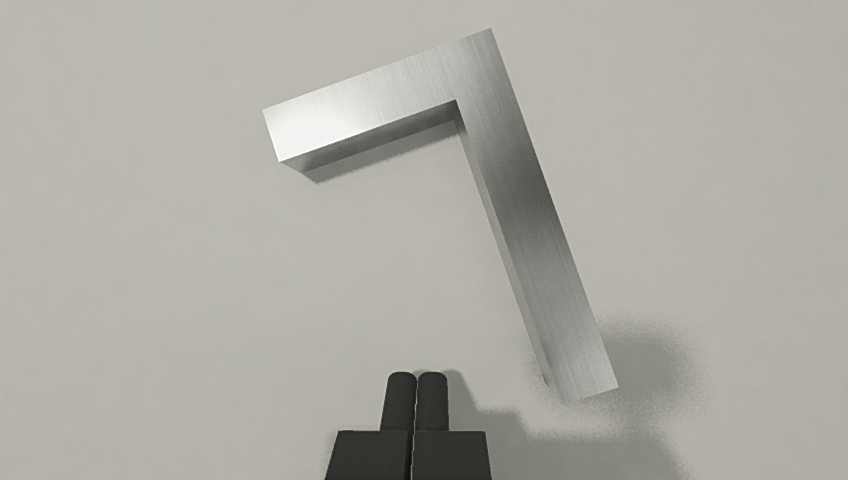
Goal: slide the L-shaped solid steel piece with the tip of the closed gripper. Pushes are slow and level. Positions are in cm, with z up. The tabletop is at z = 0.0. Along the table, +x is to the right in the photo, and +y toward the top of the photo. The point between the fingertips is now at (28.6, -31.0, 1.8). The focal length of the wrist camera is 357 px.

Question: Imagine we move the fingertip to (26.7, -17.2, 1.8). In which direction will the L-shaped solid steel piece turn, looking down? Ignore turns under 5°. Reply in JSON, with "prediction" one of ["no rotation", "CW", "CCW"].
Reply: {"prediction": "CW"}
